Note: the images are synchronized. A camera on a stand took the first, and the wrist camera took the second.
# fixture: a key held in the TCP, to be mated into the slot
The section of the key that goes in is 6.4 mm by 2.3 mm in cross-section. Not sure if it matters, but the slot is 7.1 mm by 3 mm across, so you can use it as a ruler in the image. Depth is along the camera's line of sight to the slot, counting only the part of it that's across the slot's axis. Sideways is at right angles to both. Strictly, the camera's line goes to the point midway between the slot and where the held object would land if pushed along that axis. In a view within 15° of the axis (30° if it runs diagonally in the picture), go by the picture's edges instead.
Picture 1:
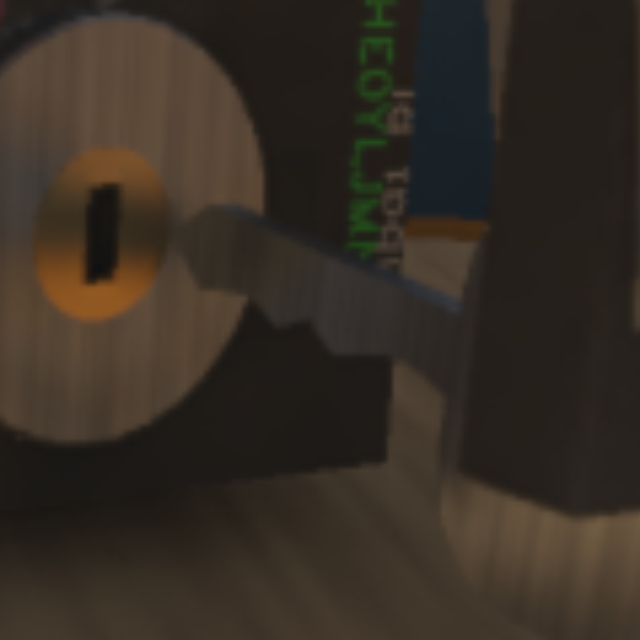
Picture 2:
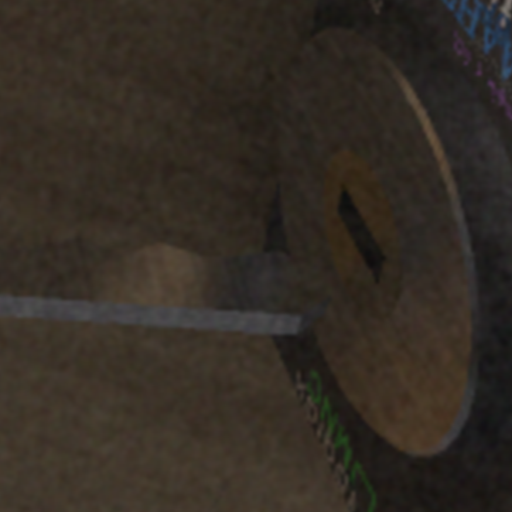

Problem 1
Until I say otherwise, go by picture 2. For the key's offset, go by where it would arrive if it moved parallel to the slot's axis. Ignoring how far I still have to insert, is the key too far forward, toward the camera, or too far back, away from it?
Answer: It's too far back.
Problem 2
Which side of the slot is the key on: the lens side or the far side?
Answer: the far side
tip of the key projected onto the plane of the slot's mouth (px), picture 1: (181, 233)
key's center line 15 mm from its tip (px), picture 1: (316, 292)
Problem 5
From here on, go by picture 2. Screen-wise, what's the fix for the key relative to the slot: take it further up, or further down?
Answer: Take it further up on the screen.
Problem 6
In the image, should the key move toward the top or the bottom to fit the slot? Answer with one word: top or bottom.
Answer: top
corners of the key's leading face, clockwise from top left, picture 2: (324, 274), (332, 294), (324, 313), (316, 293)
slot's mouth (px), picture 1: (102, 233)
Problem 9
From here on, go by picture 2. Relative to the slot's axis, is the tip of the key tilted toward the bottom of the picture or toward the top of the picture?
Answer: down
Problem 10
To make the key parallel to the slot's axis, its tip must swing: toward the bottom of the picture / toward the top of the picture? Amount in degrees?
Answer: up, 8 degrees
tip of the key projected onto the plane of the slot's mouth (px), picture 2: (340, 292)
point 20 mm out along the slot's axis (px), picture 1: (292, 277)
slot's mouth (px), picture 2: (360, 233)
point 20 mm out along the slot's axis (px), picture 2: (102, 256)
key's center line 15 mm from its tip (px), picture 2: (135, 281)
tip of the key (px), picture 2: (324, 294)
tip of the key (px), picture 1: (193, 236)
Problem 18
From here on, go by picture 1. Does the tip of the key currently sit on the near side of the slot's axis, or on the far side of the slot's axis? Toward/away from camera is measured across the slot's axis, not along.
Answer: far side
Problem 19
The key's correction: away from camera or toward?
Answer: Toward the camera.
